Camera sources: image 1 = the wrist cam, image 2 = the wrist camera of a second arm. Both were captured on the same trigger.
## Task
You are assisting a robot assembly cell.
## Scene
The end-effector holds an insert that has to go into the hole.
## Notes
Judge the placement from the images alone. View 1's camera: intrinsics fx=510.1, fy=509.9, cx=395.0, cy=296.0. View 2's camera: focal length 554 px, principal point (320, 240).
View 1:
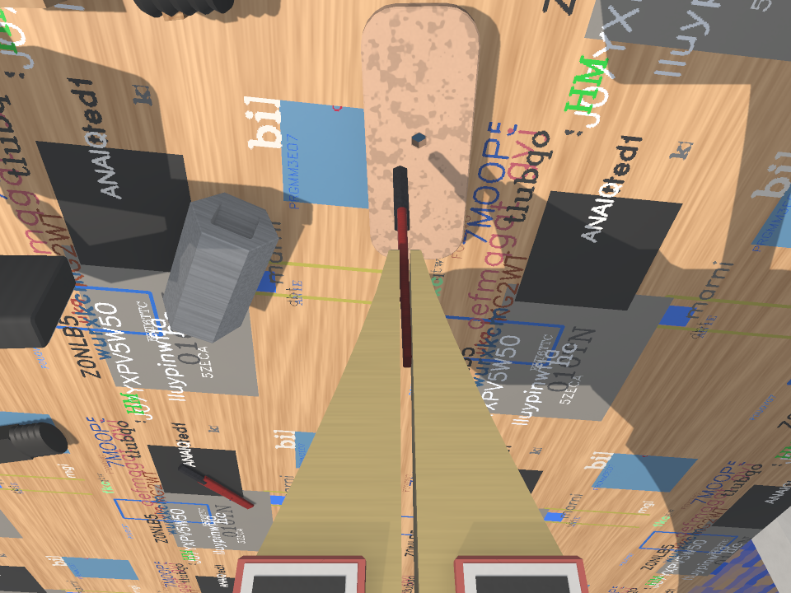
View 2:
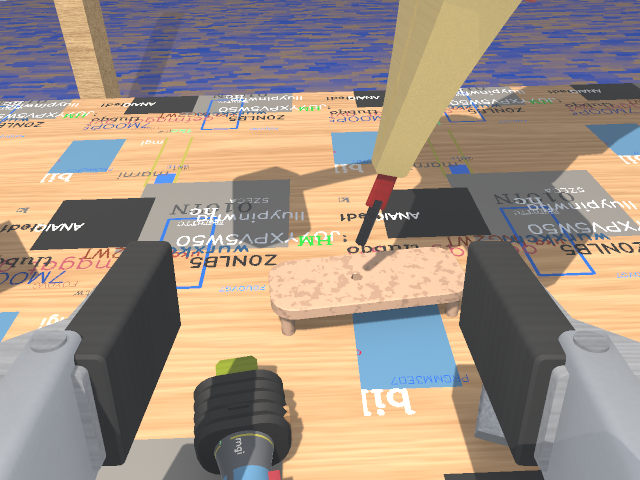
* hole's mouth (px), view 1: (419, 140)
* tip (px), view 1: (399, 171)
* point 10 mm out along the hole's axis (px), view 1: (420, 156)
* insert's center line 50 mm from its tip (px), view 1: (407, 356)
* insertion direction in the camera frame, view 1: [0.01, -0.64, 0.77]
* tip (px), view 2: (360, 243)
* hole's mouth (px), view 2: (356, 276)
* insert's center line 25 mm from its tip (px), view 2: (386, 179)
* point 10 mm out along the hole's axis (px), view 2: (357, 254)
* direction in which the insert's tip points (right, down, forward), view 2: [-0.30, 0.83, 0.47]
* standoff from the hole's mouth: 19 mm
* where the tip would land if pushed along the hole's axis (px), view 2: (359, 285)
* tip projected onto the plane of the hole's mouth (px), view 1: (400, 140)

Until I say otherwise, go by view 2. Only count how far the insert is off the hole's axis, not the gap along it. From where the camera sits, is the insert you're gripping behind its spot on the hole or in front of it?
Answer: In front

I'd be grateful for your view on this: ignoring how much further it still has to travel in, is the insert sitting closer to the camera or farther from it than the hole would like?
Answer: closer

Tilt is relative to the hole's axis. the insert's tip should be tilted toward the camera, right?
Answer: no

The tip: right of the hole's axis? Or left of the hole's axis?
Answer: right

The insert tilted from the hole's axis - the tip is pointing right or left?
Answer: left

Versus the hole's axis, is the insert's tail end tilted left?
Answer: no

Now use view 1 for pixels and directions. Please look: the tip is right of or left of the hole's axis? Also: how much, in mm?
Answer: left, 5 mm
